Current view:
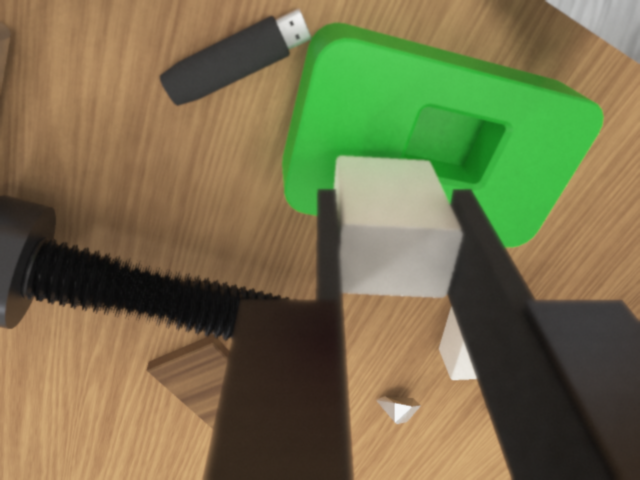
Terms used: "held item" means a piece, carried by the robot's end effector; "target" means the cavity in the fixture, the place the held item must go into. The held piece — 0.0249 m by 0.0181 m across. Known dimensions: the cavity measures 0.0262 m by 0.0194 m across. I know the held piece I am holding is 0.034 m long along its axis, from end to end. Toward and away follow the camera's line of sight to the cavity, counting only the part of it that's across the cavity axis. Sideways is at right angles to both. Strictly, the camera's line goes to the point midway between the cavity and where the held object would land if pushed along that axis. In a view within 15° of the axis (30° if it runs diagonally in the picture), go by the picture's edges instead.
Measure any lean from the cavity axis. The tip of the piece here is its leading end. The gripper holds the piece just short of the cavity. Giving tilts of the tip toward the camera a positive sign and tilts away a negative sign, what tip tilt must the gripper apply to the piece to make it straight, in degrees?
+5°
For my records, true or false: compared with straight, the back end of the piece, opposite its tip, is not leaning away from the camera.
True
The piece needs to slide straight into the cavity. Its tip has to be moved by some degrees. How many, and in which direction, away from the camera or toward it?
5 degrees, toward the camera.
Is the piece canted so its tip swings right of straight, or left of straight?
Right
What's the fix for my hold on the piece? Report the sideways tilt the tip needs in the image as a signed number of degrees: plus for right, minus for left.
-4°
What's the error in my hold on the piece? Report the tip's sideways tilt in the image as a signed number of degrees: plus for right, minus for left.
4°
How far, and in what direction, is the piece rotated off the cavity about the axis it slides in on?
11 degrees counterclockwise
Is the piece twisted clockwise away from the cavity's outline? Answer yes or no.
No
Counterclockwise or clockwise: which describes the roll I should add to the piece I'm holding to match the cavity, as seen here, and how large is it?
Clockwise, 11°.
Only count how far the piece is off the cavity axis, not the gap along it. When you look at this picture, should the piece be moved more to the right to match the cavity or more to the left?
right
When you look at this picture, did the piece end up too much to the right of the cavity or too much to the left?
left
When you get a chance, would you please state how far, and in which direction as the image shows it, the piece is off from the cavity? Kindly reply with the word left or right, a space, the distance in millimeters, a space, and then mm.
left 22.6 mm
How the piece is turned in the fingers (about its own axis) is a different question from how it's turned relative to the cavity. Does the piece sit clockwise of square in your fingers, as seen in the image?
Yes
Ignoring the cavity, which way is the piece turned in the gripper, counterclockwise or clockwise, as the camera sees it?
It's turned clockwise in the gripper.
